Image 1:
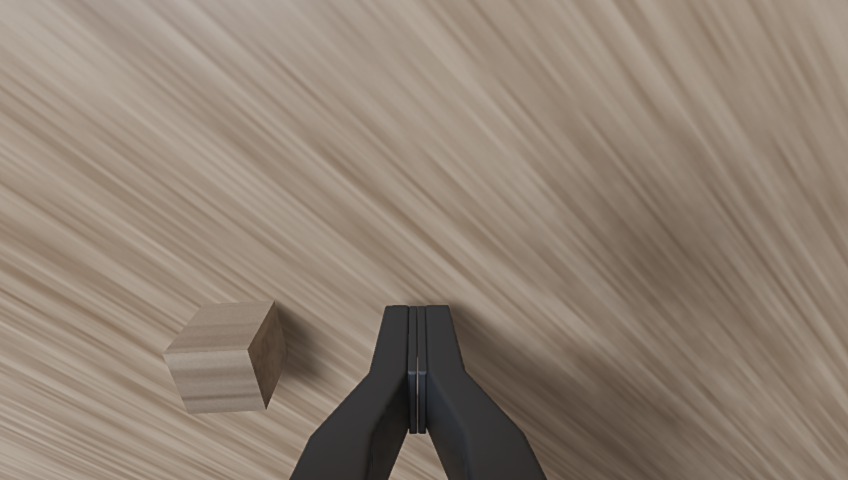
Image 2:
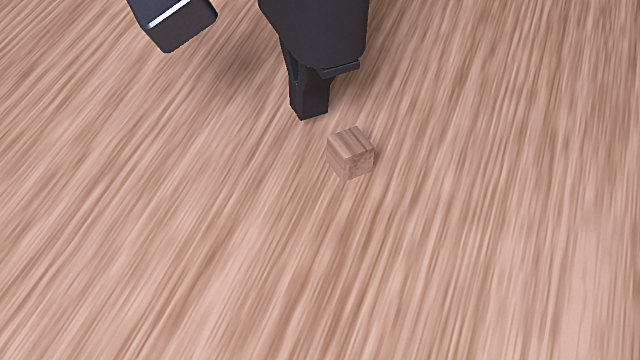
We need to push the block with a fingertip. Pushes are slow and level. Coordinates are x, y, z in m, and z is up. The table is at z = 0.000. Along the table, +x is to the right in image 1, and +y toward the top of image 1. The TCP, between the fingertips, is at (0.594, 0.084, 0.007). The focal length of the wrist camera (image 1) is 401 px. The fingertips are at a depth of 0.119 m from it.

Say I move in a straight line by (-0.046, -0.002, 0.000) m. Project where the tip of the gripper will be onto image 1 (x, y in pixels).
(264, 342)

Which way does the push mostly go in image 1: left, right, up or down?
left

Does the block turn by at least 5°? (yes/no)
no

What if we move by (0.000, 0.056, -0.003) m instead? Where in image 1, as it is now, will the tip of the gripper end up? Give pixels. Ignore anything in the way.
(415, 142)

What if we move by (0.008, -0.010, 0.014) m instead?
(447, 393)
